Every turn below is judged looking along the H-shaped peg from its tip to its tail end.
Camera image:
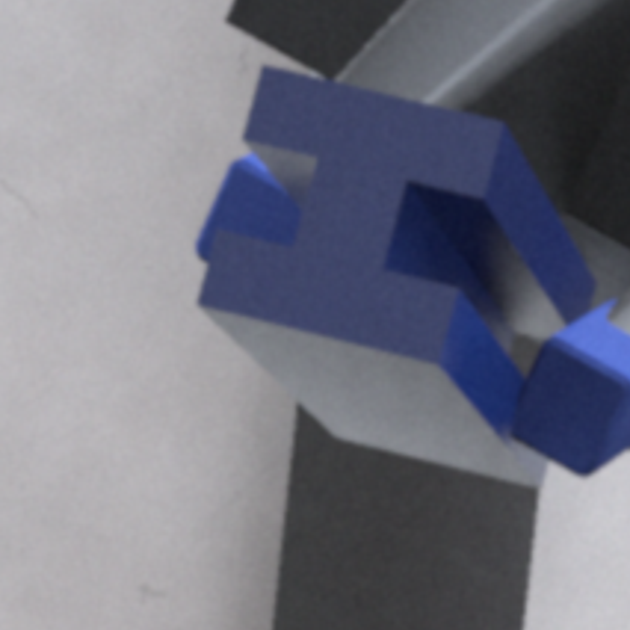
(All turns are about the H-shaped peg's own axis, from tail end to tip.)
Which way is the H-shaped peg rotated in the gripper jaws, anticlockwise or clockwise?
anticlockwise
